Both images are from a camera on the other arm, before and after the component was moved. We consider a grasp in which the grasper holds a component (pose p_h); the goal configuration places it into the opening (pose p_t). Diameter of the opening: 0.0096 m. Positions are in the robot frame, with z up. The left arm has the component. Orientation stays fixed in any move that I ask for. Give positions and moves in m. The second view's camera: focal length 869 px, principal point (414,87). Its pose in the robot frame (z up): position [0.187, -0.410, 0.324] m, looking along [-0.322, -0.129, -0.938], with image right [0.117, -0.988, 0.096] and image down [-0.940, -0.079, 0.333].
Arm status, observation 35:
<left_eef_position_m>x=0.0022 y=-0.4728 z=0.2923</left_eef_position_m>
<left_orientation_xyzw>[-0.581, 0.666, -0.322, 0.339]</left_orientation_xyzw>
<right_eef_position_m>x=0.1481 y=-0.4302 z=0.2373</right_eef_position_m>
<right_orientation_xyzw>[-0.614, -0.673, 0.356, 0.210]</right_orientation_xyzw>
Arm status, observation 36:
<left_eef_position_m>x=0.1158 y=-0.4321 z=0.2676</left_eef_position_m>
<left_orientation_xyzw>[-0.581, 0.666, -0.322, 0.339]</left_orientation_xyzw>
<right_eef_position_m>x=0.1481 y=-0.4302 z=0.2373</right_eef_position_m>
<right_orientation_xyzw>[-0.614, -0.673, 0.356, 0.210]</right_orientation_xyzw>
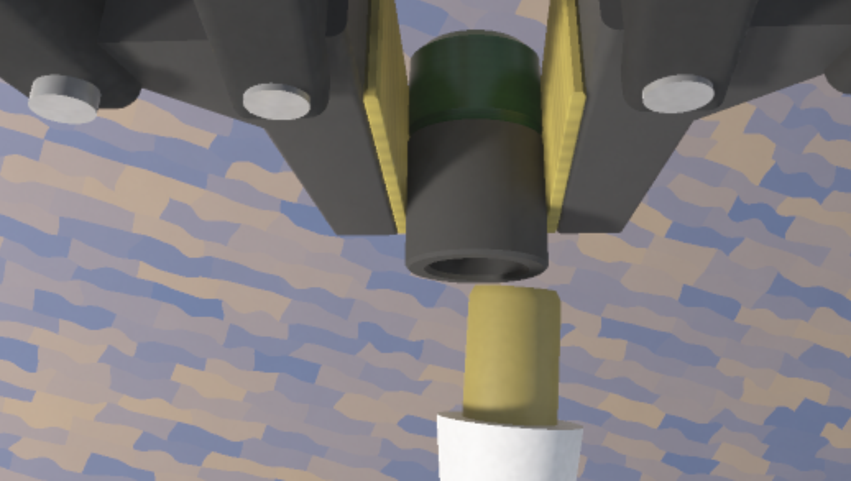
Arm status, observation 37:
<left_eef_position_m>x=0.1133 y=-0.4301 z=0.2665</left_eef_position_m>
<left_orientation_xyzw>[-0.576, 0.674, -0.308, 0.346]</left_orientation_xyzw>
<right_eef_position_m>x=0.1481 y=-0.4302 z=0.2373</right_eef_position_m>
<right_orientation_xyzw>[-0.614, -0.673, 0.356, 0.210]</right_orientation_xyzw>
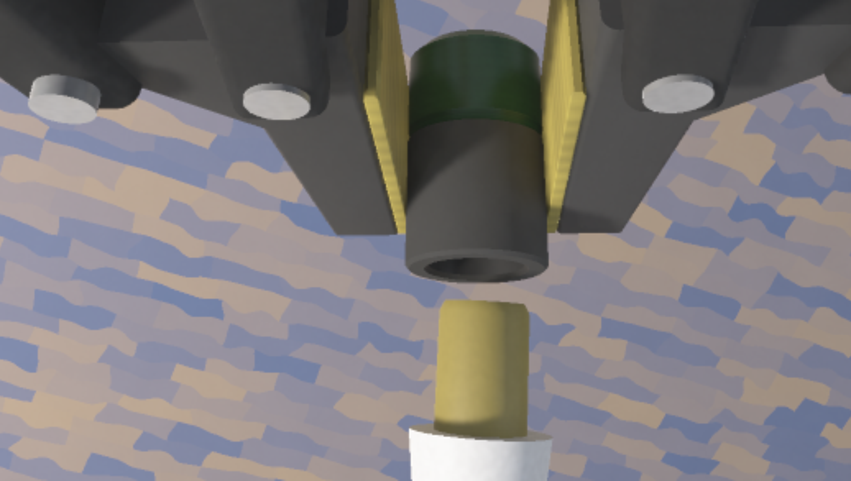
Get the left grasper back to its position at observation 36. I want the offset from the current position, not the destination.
x=0.0025 y=-0.0020 z=0.0011

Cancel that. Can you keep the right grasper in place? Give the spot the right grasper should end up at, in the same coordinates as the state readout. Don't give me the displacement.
x=0.1481 y=-0.4302 z=0.2373
